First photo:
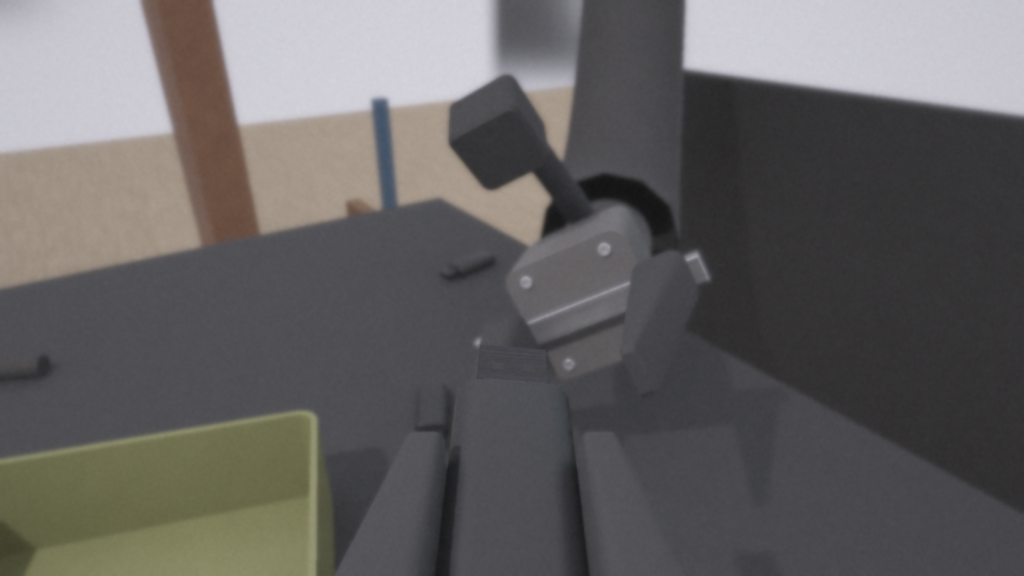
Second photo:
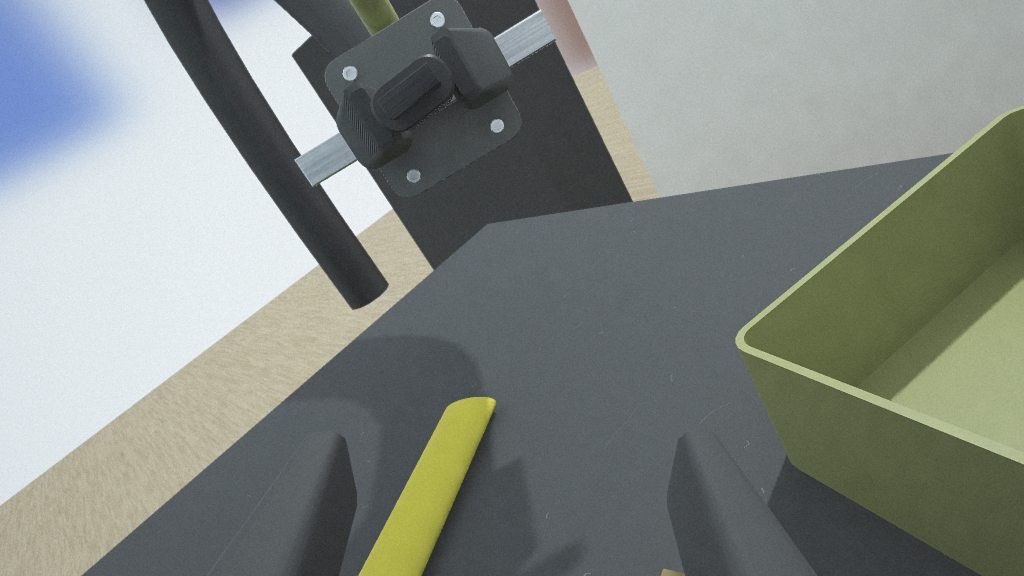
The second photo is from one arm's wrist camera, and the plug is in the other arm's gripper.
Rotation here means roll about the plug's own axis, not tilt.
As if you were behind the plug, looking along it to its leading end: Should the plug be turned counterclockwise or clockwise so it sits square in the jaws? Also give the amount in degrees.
6° counterclockwise
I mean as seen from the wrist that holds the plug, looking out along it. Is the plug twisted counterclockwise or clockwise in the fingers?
clockwise
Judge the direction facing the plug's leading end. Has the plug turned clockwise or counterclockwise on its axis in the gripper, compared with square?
counterclockwise
